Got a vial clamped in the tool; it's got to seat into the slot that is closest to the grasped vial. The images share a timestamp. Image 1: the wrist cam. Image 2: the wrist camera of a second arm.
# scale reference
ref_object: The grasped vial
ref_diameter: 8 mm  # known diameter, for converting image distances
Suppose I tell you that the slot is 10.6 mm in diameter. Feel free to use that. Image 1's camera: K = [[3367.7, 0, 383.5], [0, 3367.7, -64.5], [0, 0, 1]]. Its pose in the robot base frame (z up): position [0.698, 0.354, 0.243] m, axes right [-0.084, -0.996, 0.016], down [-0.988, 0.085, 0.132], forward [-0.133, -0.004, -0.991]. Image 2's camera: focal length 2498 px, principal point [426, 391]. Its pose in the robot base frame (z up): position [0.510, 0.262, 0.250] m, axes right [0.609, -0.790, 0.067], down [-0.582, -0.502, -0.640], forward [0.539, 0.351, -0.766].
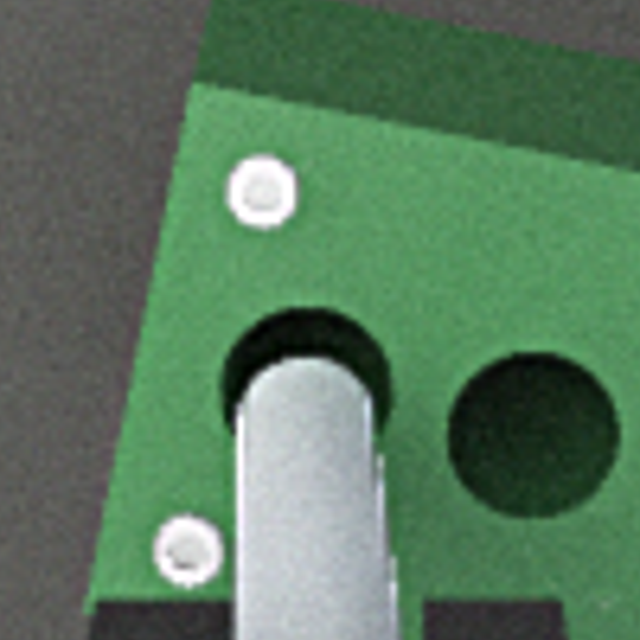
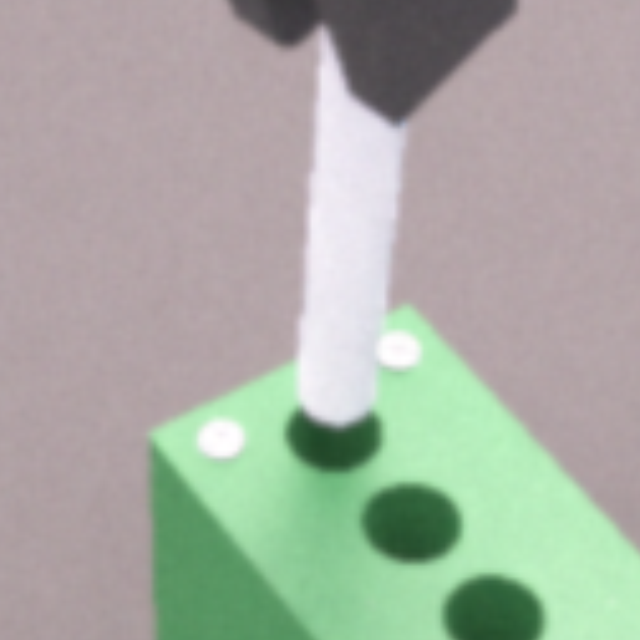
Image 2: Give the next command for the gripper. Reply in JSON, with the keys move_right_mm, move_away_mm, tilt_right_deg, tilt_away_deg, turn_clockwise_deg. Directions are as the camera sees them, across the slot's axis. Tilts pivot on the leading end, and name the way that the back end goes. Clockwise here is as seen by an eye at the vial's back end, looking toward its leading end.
{"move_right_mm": 0.1, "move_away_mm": 0.0, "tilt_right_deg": -1, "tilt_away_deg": 1, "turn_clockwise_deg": 0}
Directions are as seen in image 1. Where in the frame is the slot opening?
[306, 391]
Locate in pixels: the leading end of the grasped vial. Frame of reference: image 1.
[305, 420]
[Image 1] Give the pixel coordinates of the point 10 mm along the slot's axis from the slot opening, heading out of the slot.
[305, 437]
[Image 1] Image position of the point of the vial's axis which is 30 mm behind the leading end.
[314, 584]
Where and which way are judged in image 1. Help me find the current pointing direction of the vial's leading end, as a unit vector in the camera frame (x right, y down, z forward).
[-0.04, -0.13, 0.99]
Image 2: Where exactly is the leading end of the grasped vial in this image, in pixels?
[336, 396]
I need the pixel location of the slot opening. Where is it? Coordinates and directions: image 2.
[334, 433]
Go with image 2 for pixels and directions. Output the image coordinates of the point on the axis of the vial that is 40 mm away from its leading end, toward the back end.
[361, 122]
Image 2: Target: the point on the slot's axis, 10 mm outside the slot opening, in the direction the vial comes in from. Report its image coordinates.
[338, 372]
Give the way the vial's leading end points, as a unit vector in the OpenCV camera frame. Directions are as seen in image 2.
[-0.08, 0.63, 0.77]
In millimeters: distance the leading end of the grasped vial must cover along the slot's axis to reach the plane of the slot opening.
6.2 mm
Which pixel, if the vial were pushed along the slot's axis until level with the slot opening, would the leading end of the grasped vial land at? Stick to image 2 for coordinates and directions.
[334, 433]
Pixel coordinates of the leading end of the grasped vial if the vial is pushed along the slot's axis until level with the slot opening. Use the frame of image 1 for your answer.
[306, 392]
